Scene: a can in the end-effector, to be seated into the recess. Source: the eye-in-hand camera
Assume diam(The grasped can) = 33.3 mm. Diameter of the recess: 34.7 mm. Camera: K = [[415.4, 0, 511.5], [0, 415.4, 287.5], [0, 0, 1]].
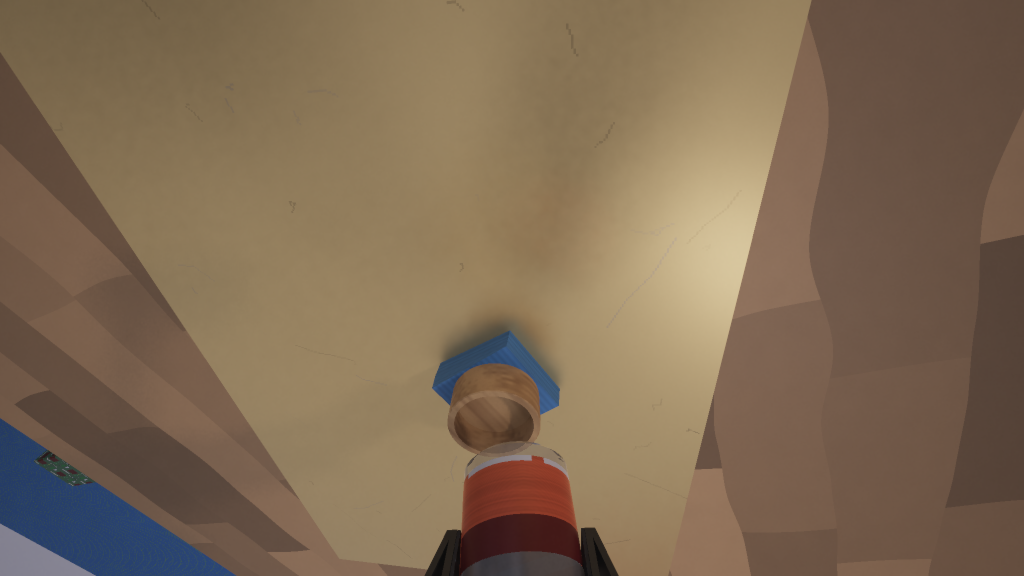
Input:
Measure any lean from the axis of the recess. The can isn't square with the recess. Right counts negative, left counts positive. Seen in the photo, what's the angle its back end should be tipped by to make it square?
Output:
4°
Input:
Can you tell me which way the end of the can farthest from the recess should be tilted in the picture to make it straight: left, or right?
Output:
Left
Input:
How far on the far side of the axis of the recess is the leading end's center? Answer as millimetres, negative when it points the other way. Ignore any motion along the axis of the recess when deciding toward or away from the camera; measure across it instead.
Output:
-22.6
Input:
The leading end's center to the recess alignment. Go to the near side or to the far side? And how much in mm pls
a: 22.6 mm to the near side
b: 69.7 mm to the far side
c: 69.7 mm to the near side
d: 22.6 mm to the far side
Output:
d
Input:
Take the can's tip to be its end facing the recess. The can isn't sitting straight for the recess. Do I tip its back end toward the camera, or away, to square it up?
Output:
Toward
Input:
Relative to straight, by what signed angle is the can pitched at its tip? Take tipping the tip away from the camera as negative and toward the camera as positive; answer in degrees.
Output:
+7°
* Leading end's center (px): (515, 467)
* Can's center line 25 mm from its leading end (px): (520, 551)
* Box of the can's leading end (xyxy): [470, 441, 559, 491]
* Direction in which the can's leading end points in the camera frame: [-0.05, -0.58, 0.81]
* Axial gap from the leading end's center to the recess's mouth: 37.9 mm
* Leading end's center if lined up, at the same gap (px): (488, 509)
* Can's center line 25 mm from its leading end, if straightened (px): (514, 546)
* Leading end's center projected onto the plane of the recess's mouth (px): (516, 387)
